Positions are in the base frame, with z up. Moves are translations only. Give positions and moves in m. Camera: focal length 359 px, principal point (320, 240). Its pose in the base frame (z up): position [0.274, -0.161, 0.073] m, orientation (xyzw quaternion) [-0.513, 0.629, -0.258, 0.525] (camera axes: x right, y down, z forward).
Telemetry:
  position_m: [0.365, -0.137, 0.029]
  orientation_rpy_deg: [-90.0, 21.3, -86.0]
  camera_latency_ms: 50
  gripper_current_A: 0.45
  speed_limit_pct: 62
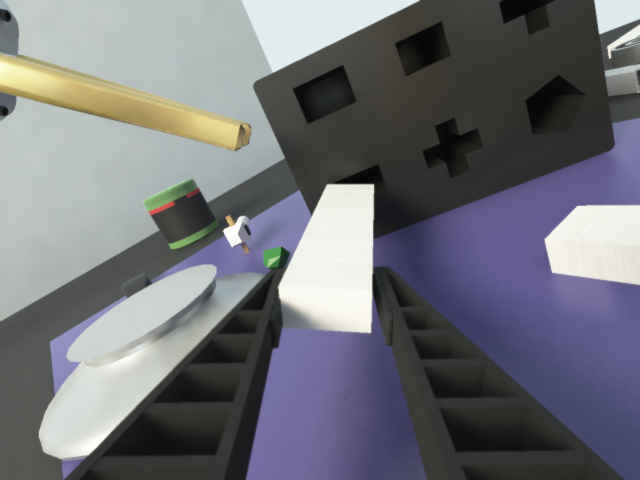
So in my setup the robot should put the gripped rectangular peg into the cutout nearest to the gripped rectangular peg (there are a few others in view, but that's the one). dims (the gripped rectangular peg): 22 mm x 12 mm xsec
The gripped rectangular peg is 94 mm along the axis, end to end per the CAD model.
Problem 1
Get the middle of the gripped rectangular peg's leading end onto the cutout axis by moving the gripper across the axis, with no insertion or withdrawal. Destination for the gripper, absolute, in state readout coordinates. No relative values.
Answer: [0.365, -0.143, 0.029]
